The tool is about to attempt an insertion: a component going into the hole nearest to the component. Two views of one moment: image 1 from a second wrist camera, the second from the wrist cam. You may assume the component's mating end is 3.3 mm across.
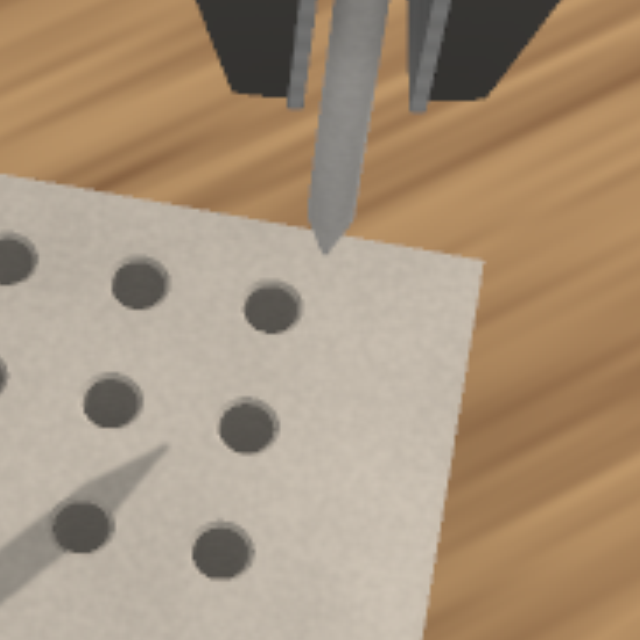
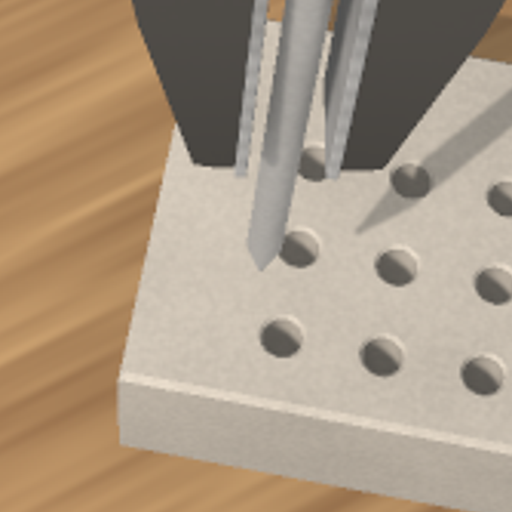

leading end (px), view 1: x=325, y=252
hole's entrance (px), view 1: x=270, y=307
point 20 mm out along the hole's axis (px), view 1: x=287, y=163
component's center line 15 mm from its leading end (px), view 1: x=343, y=127
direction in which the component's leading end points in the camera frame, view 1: [-0.03, 0.40, 0.92]
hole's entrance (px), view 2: x=283, y=335
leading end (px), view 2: x=260, y=268
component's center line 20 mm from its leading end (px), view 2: x=279, y=160
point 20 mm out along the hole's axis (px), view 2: x=303, y=237
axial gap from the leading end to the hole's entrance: 11.1 mm
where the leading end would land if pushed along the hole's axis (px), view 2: x=251, y=320
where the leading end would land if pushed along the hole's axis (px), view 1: x=313, y=326
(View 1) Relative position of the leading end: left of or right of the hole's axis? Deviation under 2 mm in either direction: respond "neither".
right
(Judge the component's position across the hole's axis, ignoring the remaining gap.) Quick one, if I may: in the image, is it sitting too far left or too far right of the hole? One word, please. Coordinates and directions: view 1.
right
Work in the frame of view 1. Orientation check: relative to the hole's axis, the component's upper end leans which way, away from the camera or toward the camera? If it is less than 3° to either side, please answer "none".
none
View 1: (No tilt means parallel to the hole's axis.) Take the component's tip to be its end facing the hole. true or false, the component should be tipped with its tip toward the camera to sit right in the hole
false
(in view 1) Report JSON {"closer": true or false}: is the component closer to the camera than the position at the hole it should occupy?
{"closer": true}
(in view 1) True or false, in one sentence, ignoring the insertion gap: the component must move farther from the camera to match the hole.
True, it must move farther from the camera.
